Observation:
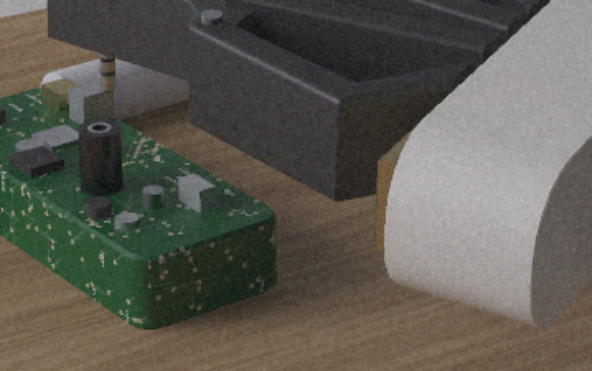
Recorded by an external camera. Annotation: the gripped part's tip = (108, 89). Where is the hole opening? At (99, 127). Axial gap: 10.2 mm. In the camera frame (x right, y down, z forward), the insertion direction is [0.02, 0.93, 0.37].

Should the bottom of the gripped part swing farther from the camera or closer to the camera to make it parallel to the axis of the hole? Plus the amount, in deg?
Unclear from this view: probably between 18° closer and 10° farther. A closer look or another angle would help.
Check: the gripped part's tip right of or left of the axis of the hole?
Right
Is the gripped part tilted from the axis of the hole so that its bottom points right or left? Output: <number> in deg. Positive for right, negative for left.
-1
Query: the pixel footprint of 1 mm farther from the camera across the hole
1.8
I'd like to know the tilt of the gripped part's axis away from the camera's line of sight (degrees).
62°
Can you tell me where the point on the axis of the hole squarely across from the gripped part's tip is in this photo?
(98, 87)
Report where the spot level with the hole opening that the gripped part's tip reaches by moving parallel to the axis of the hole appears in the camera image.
(109, 129)
